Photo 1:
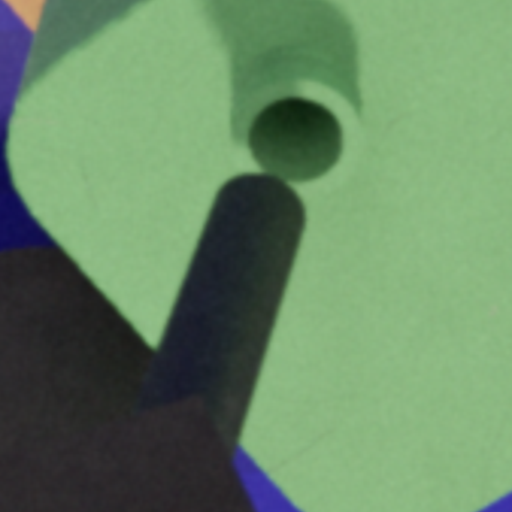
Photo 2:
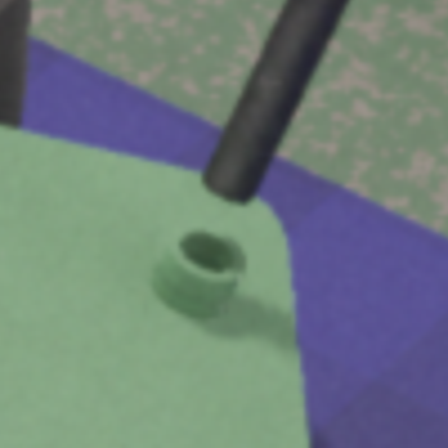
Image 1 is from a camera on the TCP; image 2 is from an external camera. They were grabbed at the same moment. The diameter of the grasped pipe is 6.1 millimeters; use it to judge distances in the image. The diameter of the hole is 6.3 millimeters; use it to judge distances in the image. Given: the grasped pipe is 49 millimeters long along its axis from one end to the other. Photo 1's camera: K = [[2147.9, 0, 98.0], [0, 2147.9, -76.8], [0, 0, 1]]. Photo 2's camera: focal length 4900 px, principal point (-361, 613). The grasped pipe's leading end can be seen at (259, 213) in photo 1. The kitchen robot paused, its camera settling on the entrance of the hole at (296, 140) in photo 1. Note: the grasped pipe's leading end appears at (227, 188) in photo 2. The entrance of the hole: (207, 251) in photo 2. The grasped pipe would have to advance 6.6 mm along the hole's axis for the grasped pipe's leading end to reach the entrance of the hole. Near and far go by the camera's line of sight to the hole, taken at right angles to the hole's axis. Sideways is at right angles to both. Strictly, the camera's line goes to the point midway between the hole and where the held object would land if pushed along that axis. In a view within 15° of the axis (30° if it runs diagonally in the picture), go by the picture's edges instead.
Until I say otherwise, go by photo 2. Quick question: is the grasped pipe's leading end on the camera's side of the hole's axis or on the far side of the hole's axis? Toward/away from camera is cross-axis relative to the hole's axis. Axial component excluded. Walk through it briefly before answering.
Photo 2: tip at (227, 188), hole at (207, 251)
Photo 1: tip at (259, 213), hole at (296, 140)
Let g be the gap along the axis, d the offset away from photo 2's camera, and s the offset to the right in photo 2
s ≈ -1.1 mm
In photo 2 it looks 6.9 mm out along the axis: 0.79 g + 0.61 d = 6.9
In photo 1 it looks -2.3 mm across the axis (right is positive): -0.96 d - 0.29 s = -2.3
Solving: g = 6.6 mm, d = 2.7 mm
Final answer: far side

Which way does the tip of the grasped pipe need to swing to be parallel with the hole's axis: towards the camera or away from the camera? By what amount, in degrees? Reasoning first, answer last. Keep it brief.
If it were straight, the grasped pipe would be seen about 53° from end-on
It's seen about 64° from end-on
Its rear end leans 64 - 53 = 11° away from the camera, so its tip points towards the camera
Final answer: away, 11°
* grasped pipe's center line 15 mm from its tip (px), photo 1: (211, 351)
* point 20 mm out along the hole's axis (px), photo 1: (296, 298)
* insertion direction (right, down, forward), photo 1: [0.09, -0.36, 0.93]
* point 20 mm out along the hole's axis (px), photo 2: (276, 113)
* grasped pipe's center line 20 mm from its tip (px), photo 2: (303, 30)
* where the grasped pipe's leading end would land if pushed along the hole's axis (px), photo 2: (205, 232)
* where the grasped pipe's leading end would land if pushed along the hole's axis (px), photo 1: (260, 165)
